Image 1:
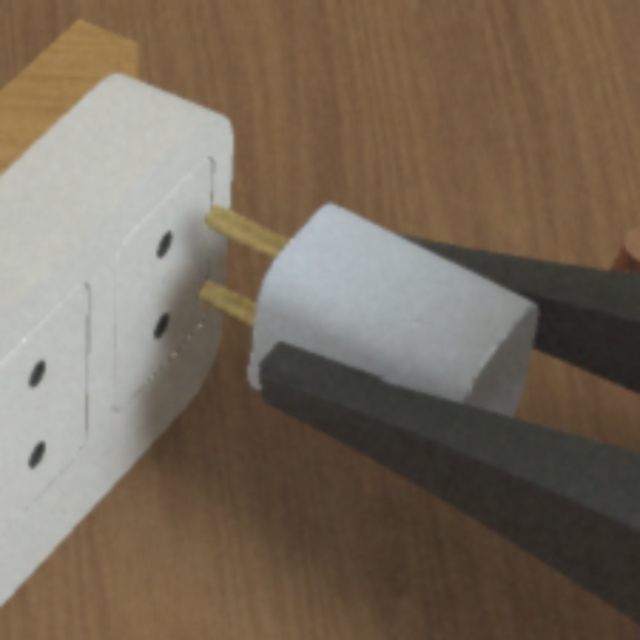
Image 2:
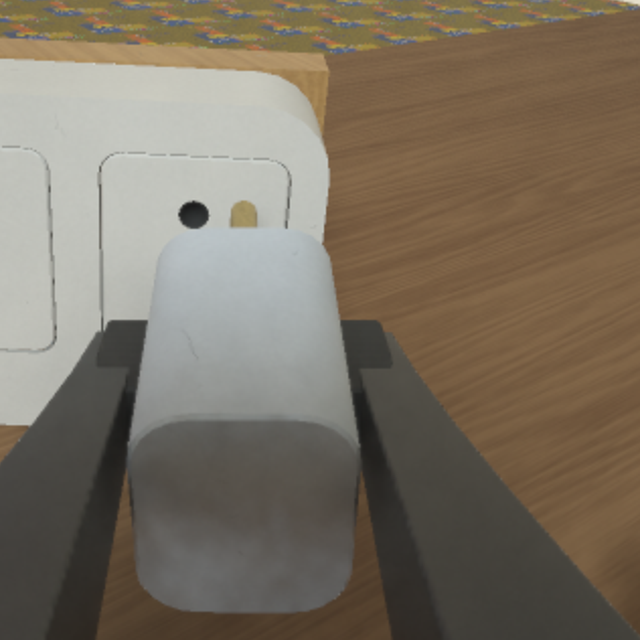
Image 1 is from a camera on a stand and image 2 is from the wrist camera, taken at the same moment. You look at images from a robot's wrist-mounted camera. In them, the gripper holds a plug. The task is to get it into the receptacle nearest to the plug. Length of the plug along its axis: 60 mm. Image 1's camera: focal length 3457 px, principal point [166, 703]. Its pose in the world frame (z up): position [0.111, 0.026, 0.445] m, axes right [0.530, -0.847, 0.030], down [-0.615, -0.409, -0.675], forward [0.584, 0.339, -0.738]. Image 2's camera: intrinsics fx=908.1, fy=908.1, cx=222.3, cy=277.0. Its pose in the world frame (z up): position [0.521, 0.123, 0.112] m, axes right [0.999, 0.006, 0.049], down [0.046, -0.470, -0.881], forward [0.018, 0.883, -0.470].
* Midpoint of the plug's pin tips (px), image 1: [206, 252]
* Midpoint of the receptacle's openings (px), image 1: [163, 285]
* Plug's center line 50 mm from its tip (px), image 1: [446, 373]
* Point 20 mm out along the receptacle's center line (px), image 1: [258, 327]
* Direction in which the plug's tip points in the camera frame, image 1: [-0.84, -0.46, 0.29]
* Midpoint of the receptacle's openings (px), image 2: [191, 263]
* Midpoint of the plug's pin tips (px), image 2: [243, 259]
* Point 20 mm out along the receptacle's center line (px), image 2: [187, 321]
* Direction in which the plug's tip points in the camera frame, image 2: [0.02, -0.53, 0.85]
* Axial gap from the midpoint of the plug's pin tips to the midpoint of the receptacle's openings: 0.34 cm
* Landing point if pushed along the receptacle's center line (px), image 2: [243, 250]
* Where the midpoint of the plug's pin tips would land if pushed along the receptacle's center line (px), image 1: [190, 245]
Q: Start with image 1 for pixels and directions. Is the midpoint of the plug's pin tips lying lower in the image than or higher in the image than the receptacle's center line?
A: Higher
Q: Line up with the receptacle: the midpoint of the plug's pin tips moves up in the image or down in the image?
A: Down
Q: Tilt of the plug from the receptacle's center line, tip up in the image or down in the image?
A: Up
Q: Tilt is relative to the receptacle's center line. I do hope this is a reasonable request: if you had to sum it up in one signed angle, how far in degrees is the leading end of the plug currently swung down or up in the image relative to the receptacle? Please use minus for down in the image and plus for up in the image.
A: +3°
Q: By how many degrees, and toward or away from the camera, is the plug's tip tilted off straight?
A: 2 degrees, toward the camera.
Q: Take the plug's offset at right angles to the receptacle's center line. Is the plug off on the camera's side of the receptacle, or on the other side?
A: the other side
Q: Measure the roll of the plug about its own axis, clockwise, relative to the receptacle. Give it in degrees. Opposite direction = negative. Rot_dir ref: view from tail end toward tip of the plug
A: -3
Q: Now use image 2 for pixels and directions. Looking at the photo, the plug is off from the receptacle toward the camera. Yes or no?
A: Yes
